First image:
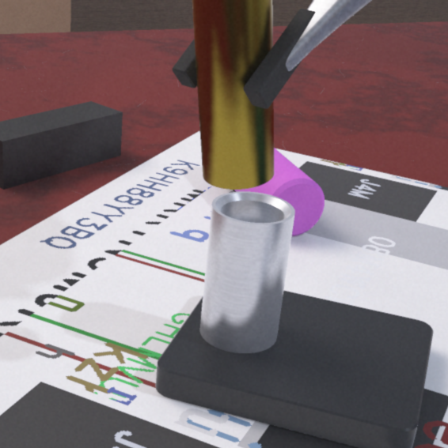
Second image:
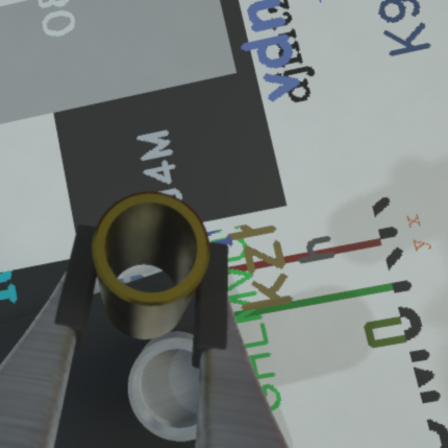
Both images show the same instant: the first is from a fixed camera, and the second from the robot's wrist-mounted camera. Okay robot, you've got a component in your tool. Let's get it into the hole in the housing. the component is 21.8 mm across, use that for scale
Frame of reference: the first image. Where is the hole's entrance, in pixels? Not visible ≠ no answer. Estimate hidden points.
[253, 207]

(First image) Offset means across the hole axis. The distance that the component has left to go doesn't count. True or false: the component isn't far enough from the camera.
True

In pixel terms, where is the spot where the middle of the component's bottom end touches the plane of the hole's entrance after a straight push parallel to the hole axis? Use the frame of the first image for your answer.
[231, 237]

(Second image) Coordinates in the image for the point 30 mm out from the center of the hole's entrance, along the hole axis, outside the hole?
[179, 403]

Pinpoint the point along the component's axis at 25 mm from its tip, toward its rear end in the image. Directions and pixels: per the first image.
[235, 94]

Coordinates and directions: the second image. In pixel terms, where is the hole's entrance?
[178, 388]

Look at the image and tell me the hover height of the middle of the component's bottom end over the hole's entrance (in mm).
21.4

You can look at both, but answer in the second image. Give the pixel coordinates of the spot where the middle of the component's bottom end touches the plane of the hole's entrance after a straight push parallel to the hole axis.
[147, 297]

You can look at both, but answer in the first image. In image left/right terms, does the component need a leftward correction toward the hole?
No

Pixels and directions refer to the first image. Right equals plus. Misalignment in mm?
-6.0 mm

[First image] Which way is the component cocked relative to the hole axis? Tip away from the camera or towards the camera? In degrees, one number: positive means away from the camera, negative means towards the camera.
6

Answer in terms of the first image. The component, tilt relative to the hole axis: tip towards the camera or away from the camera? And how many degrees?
6° away

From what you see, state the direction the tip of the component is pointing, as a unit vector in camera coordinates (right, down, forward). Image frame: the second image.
[0.07, 0.29, 0.95]

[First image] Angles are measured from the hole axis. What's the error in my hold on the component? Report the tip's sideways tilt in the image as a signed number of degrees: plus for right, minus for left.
7°

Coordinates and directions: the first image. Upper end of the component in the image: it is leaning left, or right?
left

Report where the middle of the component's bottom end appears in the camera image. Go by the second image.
[144, 297]

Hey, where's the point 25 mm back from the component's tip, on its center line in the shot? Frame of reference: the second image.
[146, 279]

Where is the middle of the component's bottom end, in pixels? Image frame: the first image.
[238, 173]

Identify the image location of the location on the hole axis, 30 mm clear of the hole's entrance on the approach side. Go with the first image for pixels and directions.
[263, 122]

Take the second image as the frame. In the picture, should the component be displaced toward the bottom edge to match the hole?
Yes

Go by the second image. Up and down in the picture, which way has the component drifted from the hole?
Up
